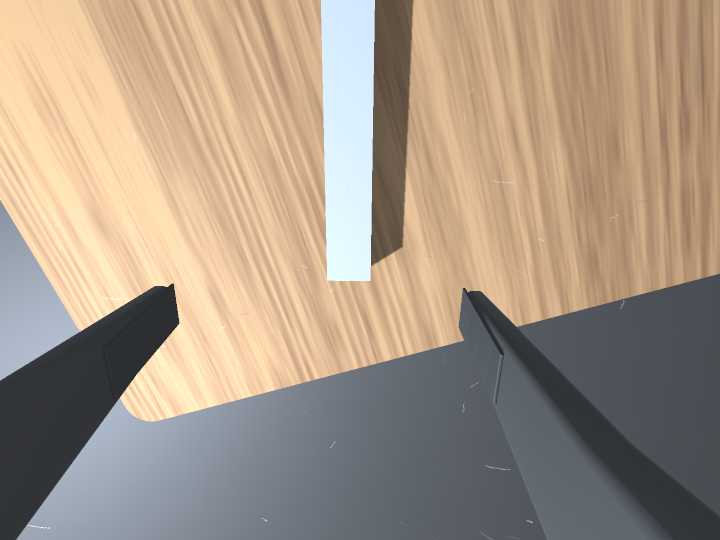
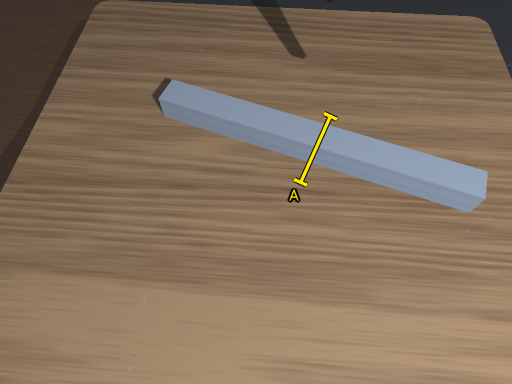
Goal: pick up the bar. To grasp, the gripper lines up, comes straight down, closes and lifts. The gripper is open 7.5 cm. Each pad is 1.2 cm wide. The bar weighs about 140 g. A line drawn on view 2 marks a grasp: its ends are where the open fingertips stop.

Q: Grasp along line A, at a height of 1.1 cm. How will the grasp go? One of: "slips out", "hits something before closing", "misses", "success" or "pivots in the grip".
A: success
